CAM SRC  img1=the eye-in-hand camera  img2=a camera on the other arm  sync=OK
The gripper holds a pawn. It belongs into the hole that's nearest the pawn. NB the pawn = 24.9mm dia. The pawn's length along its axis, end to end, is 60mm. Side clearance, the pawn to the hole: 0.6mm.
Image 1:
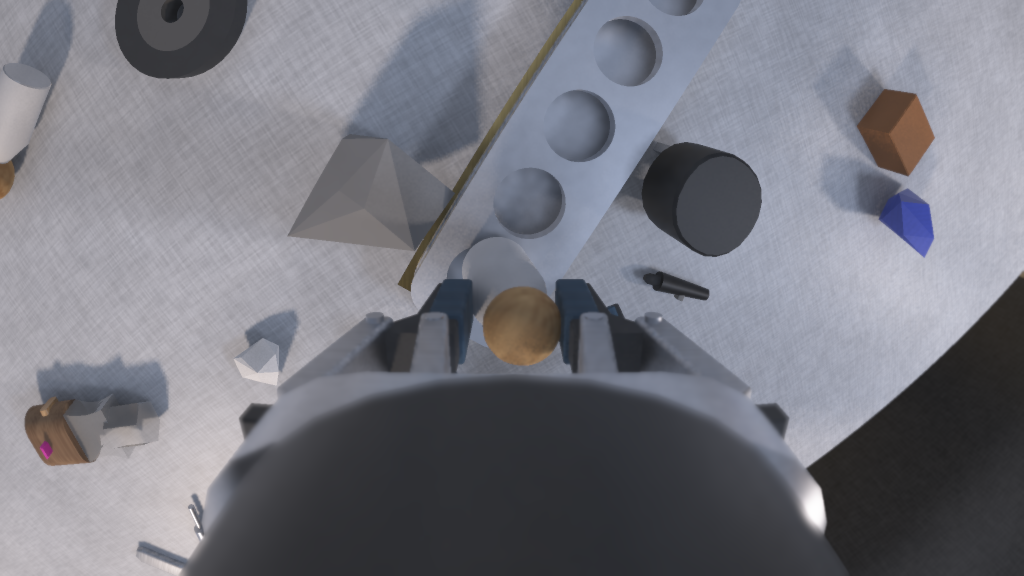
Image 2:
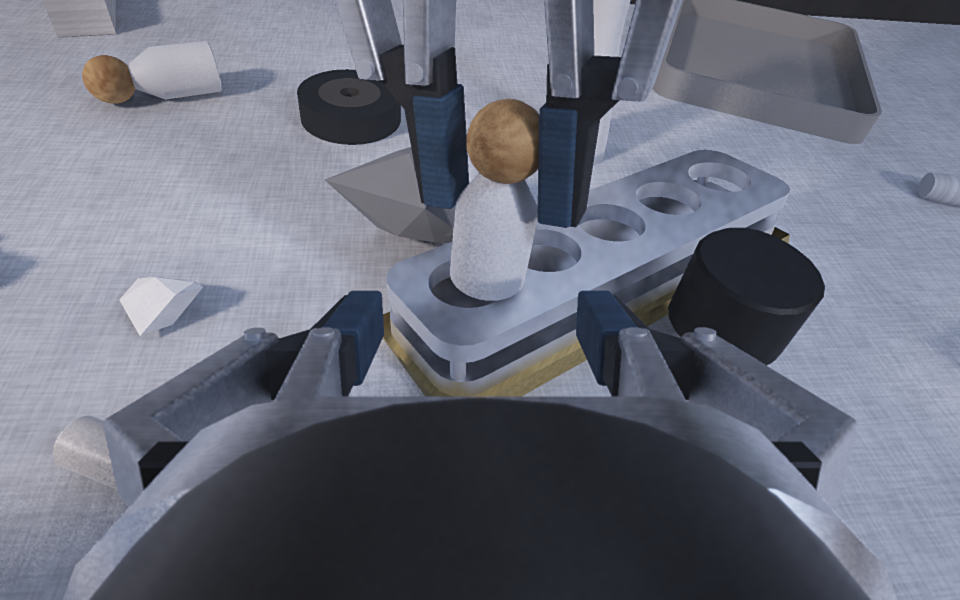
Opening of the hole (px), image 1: (481, 279)
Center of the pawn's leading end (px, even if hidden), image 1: (495, 269)
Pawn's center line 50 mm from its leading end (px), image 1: (522, 327)
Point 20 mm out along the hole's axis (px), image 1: (483, 298)
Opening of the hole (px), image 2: (468, 281)
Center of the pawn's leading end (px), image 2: (487, 275)
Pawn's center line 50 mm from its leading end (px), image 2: (507, 138)
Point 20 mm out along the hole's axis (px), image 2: (469, 231)
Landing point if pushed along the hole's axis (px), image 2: (487, 278)
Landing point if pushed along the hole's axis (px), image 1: (495, 268)
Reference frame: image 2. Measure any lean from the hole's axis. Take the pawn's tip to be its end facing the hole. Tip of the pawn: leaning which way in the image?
Left
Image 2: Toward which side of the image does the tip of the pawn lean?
Left
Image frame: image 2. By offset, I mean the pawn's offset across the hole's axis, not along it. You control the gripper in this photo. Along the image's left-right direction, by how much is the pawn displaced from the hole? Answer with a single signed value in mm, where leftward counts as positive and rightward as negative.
-6.3 mm
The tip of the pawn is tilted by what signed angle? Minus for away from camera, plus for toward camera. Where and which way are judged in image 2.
-3.9°
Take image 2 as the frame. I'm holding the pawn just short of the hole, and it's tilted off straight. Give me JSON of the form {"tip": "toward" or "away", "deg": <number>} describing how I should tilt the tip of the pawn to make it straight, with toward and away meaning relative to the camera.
{"tip": "toward", "deg": 3.9}
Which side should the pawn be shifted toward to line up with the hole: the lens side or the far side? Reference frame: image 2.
the lens side
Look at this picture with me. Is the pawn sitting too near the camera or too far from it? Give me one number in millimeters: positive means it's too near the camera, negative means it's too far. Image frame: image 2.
-2.1 mm
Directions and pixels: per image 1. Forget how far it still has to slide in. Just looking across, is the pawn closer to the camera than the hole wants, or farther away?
closer
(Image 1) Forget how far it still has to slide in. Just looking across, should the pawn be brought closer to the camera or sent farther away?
farther away
